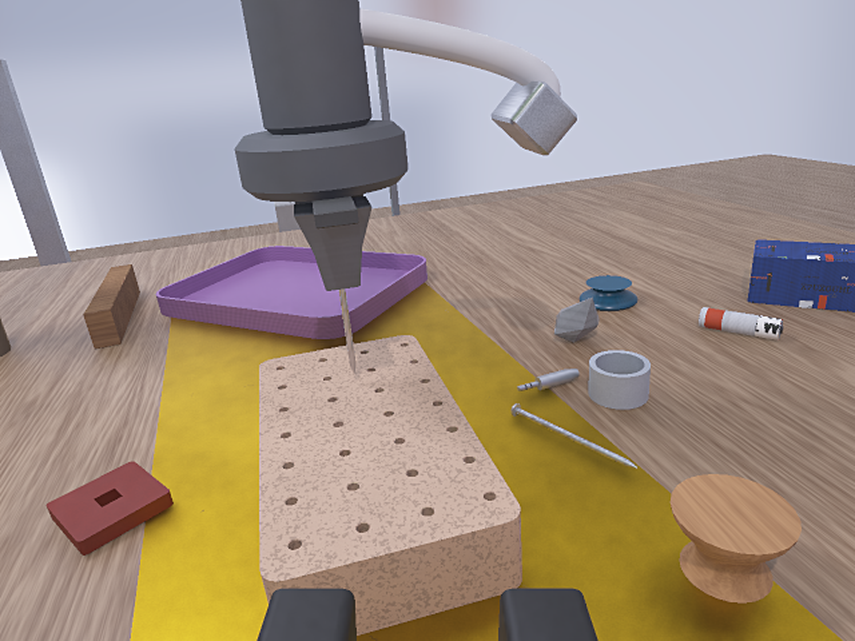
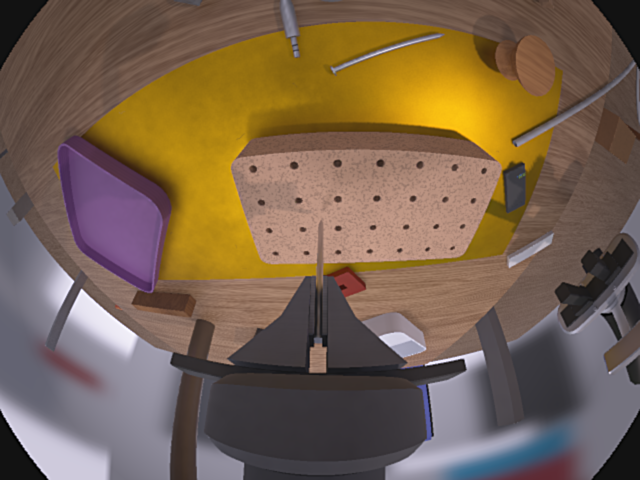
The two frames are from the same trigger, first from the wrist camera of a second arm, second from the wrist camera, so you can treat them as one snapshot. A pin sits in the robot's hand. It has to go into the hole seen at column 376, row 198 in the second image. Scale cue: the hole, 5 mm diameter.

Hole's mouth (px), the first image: (388, 413)
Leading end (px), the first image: (354, 373)
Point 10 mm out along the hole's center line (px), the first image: (386, 395)
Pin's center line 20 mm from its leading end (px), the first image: (349, 339)
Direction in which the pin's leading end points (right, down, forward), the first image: [0.08, 0.92, 0.39]
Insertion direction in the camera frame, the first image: [0.08, 0.92, 0.39]
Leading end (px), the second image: (321, 220)
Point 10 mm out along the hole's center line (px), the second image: (379, 208)
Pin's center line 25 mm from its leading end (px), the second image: (320, 248)
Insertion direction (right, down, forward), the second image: [0.02, -0.70, 0.71]
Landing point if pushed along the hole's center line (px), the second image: (321, 213)
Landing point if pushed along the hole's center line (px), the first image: (355, 384)
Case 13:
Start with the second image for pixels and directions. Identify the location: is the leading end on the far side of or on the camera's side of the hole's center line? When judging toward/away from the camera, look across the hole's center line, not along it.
Far side
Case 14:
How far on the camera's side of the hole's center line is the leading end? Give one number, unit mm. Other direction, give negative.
-6.0
